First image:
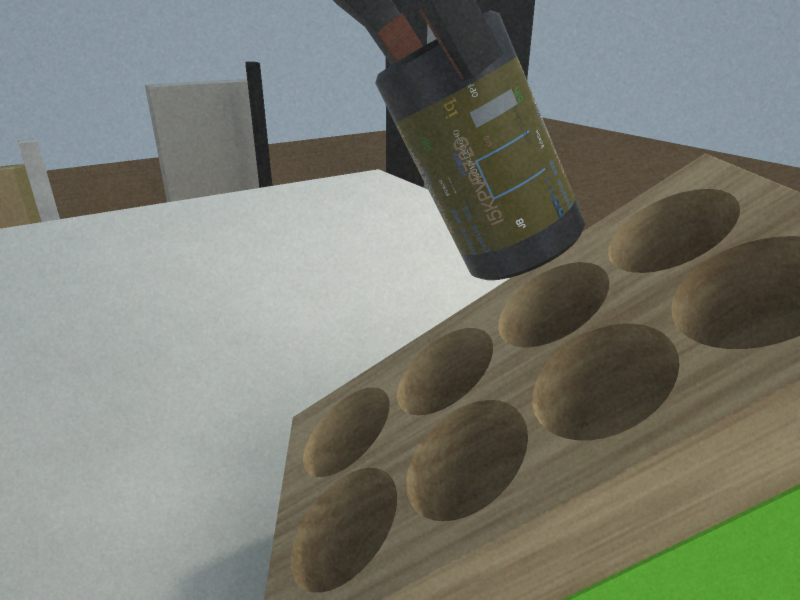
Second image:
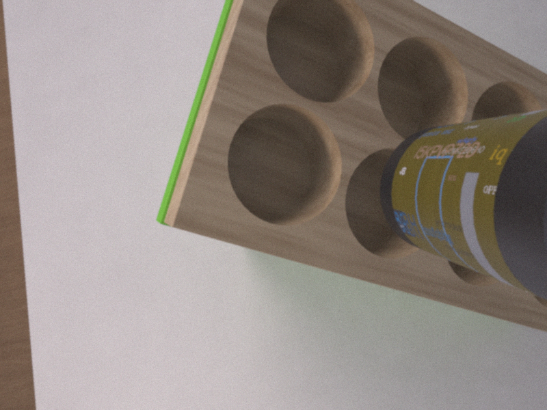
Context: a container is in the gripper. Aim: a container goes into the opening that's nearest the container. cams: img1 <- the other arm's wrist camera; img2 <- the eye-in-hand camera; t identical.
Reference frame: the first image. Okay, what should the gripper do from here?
Tilt the container's back end 8 degrees to the left and 8 degrees nearer to the camera, pivoting on its leading end. Move the container 3 mm to the left and 5 mm further from the camera. Then guide it straight in.
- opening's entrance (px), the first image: [550, 302]
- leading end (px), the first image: [526, 250]
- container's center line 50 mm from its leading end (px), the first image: [471, 128]
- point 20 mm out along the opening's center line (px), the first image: [527, 267]
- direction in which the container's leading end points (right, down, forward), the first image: [0.46, 0.83, 0.31]
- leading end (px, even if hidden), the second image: [435, 189]
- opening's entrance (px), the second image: [394, 203]
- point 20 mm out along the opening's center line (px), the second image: [424, 203]
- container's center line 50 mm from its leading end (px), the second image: [536, 200]
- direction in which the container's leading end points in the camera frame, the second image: [-0.15, -0.10, 0.98]
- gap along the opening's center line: 29 mm
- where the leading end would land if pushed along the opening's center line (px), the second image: [391, 190]
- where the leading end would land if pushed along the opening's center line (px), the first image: [561, 303]
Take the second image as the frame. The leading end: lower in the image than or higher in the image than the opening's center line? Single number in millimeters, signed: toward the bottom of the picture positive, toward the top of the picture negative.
-6
